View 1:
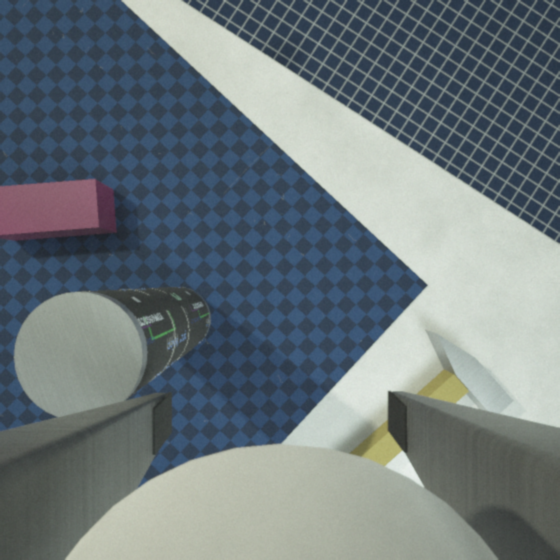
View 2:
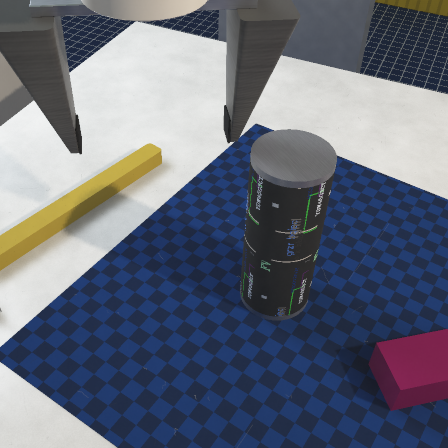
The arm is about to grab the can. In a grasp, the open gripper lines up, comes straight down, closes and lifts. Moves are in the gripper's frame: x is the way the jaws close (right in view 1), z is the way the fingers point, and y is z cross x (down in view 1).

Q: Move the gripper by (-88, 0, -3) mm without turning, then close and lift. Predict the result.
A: The fingers miss it, and close on air.

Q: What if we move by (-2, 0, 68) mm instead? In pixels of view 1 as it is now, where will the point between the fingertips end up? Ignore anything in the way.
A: (275, 367)

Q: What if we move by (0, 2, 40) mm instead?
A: (279, 384)
